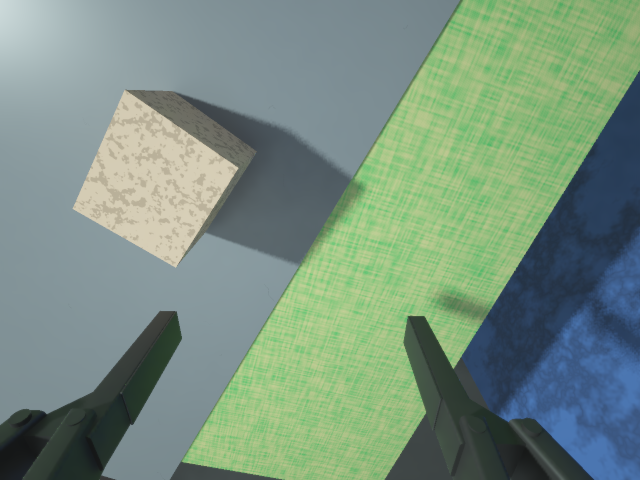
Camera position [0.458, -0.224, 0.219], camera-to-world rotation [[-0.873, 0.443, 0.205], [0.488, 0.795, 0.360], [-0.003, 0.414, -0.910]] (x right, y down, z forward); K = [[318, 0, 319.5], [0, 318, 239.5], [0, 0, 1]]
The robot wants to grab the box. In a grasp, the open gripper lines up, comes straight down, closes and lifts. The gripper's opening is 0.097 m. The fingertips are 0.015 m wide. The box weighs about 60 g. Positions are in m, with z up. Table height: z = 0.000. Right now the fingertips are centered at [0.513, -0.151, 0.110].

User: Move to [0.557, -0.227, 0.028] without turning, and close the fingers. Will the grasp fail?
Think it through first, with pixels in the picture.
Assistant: Open fingertips: [96, 176] and [257, 179]
Their height above the table: 0.028 m
Way in: clear.
The fingers overlap it by 0.025 m from their tips.
Width at the pads: 0.079 m
Once gripped, the pads press on it about 20° from head-on.
Weight: about 60 g
Center of mass: [174, 177], 0.000 m horizontally from the middle of where it's gripped
The pads can hold that.
Answer: No
